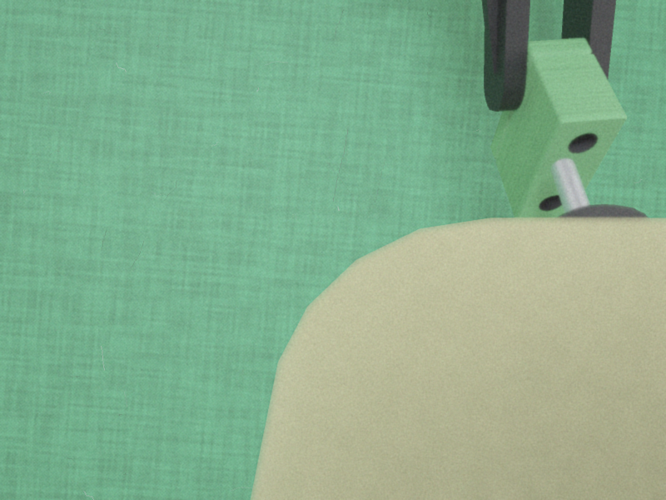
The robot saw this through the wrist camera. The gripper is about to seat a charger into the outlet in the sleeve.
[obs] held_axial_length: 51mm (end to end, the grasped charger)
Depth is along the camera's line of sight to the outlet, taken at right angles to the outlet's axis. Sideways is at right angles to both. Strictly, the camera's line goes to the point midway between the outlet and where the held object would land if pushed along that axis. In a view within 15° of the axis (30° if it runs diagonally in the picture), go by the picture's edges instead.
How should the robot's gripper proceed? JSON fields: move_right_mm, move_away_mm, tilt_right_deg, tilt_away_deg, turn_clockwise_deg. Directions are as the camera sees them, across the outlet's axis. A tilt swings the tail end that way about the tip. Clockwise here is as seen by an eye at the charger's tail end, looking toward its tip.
{"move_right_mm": 5.5, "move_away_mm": 3.6, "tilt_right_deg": 3, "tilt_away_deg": 8, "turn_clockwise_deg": -3}
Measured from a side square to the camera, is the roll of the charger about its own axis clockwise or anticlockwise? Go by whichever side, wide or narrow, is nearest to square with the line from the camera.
clockwise
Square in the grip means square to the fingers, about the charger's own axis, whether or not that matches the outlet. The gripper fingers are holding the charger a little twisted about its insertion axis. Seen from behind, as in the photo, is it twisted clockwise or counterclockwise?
Clockwise
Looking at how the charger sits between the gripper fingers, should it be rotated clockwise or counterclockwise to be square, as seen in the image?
Counterclockwise
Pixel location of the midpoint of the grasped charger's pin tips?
[545, 200]
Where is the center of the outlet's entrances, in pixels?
[566, 175]
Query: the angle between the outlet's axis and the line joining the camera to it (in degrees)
56 degrees
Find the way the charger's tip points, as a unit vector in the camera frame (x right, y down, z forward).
[0.00, -0.78, 0.63]
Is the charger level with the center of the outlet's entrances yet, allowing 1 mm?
no
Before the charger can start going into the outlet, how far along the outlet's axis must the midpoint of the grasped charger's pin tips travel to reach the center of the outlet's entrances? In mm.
6.2 mm
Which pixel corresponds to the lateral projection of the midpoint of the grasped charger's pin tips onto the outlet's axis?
[576, 198]
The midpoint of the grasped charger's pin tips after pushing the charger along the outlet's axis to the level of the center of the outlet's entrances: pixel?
[536, 176]
